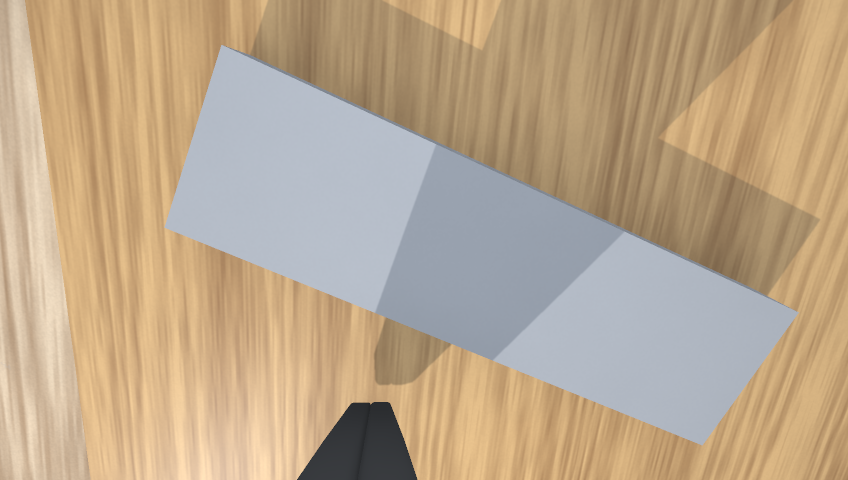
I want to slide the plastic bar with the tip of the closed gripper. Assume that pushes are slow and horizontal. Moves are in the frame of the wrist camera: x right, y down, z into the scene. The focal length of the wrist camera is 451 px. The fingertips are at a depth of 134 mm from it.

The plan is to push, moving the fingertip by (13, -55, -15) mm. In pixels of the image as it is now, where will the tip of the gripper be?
(415, 228)

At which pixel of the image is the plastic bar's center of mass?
(488, 260)

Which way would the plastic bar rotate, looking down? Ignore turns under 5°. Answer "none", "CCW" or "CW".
CW

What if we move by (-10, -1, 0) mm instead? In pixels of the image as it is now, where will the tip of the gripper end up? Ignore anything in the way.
(336, 411)

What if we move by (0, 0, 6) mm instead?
(374, 405)
